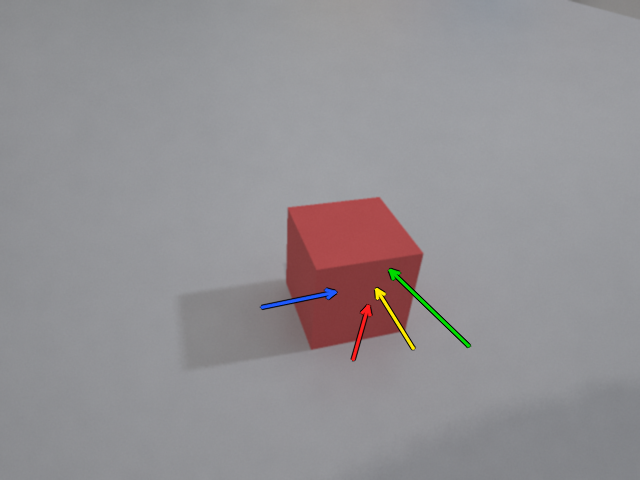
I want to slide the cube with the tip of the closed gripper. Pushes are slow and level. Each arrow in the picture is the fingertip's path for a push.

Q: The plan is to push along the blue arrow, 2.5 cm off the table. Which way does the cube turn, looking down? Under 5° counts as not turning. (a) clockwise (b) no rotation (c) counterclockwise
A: c
